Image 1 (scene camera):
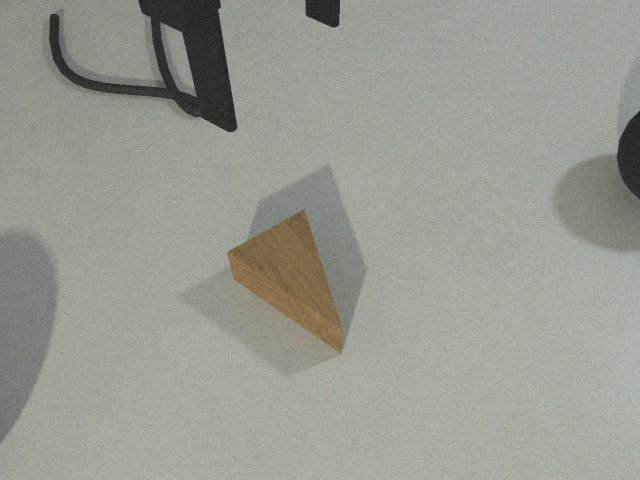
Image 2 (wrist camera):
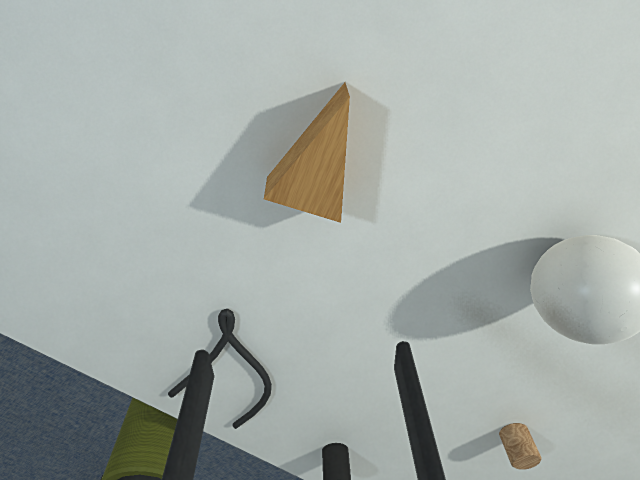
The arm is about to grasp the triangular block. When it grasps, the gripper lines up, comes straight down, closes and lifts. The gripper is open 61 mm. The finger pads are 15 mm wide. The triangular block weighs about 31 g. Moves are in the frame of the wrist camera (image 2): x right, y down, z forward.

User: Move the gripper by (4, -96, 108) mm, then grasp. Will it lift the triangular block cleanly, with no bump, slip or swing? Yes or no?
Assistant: Yes

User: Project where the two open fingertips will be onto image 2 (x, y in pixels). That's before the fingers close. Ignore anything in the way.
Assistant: (265, 145) and (369, 141)
